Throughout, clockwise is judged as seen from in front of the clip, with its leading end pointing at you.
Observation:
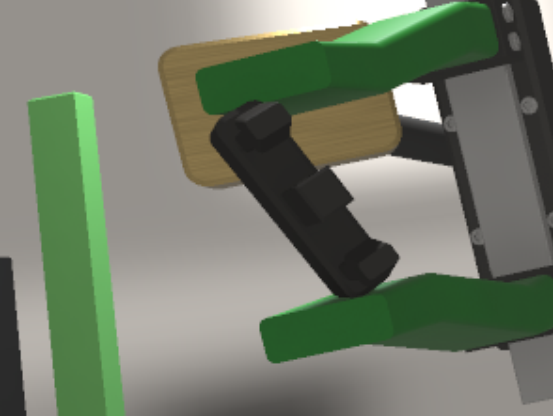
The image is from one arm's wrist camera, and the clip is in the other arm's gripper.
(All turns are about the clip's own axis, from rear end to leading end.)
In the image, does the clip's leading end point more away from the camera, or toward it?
toward

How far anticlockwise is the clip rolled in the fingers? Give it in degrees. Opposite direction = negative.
23
